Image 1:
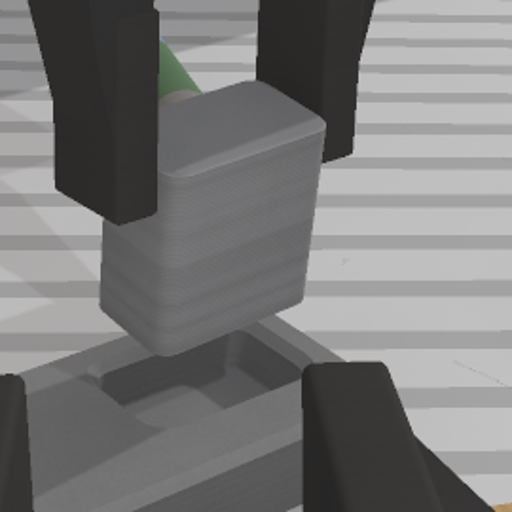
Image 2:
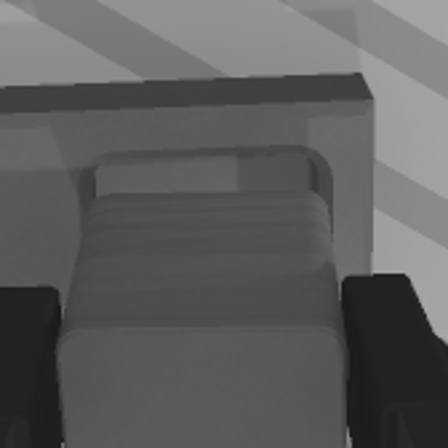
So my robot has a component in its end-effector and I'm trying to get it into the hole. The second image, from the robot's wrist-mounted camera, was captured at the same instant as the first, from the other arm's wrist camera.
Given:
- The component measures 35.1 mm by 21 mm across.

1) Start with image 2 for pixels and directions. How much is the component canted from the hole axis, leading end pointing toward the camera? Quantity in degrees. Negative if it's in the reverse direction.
5
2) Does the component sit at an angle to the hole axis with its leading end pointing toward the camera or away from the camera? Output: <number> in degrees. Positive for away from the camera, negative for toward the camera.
-5
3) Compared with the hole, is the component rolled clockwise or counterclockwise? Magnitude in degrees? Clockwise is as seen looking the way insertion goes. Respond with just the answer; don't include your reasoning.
0°
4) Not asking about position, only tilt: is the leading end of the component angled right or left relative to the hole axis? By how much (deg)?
right, 3°
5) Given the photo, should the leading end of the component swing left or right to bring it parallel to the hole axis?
left
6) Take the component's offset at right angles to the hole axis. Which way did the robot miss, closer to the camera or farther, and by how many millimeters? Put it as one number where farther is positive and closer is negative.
-1 mm
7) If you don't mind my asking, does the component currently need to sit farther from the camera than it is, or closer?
farther
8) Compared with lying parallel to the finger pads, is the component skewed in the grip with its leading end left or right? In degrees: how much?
right, 3°
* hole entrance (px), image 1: (201, 368)
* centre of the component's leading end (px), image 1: (202, 302)
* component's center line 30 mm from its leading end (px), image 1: (214, 161)
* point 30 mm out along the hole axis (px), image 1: (210, 226)
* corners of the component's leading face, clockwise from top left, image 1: (95, 304), (239, 249), (307, 300), (160, 361)
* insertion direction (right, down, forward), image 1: [-0.04, 0.88, 0.47]
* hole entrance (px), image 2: (206, 226)
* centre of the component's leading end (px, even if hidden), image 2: (208, 254)
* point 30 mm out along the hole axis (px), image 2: (211, 310)
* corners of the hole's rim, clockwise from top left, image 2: (88, 164), (320, 155), (320, 285), (97, 293)
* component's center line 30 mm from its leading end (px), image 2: (203, 369)
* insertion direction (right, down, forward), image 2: [0.00, -0.35, 0.94]
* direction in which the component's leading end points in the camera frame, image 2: [0.04, -0.43, 0.90]
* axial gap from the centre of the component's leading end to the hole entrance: 14 mm
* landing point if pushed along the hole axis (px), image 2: (206, 219)
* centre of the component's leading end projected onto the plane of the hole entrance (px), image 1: (197, 365)
